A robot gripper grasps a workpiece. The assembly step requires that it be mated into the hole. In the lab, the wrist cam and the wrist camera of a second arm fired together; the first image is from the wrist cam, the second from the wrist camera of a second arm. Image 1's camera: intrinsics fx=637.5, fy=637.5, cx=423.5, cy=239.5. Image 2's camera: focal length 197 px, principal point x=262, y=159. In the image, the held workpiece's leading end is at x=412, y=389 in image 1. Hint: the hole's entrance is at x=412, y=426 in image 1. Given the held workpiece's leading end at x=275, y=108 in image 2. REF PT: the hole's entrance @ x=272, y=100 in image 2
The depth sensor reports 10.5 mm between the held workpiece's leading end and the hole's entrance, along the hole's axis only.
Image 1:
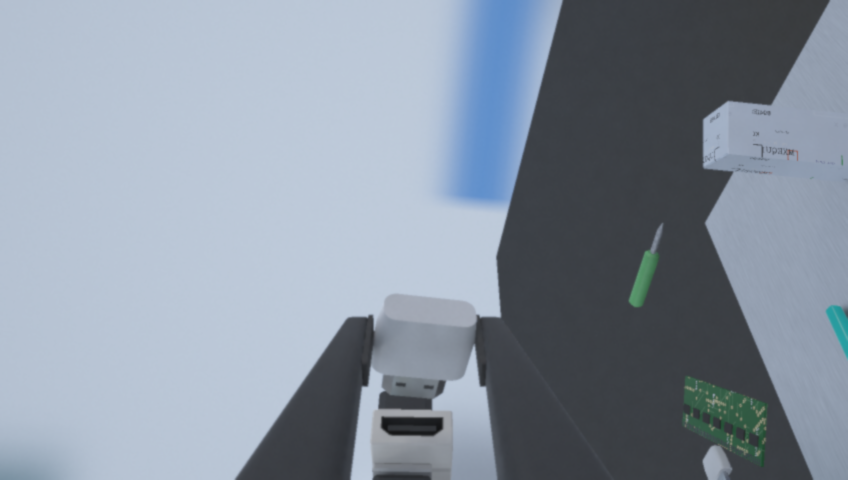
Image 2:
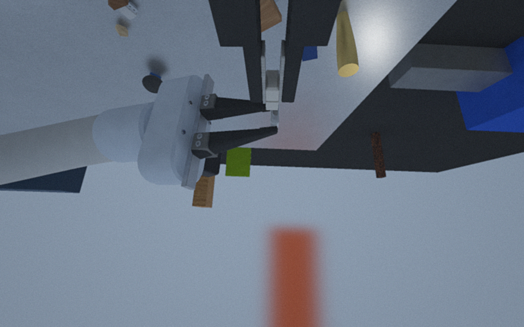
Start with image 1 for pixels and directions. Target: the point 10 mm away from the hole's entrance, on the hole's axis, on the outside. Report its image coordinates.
x=411, y=400
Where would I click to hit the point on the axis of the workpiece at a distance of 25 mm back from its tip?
x=429, y=313
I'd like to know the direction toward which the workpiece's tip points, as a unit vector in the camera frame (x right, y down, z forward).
[-0.15, 0.75, 0.64]
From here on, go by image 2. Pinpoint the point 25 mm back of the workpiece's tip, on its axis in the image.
x=274, y=120
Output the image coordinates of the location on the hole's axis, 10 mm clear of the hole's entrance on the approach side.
x=271, y=108
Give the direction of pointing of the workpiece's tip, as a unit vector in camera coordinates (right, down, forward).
[-0.04, -0.23, -0.97]
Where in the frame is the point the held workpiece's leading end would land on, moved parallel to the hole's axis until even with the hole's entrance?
x=275, y=100
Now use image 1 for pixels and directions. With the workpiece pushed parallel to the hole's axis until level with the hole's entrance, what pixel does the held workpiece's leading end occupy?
x=412, y=416
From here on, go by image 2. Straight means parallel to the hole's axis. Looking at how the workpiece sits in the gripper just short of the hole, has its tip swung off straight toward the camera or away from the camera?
Its tip has swung 9° toward the camera.
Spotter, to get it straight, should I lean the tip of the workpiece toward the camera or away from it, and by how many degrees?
Away from the camera, 9°
